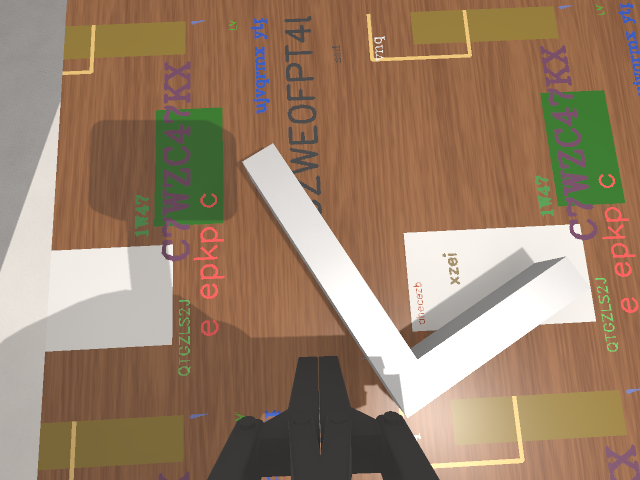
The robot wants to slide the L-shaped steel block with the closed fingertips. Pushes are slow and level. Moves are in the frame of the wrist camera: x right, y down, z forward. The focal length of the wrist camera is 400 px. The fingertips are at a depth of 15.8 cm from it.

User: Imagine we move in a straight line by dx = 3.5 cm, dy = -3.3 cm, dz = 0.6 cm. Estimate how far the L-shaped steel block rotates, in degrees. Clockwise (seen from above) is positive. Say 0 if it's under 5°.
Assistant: 0

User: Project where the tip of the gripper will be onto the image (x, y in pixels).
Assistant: (404, 284)

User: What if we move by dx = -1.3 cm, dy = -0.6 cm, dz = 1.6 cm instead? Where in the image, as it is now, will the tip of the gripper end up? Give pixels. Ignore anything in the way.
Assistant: (287, 344)

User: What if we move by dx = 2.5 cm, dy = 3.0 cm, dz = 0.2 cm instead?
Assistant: (381, 442)
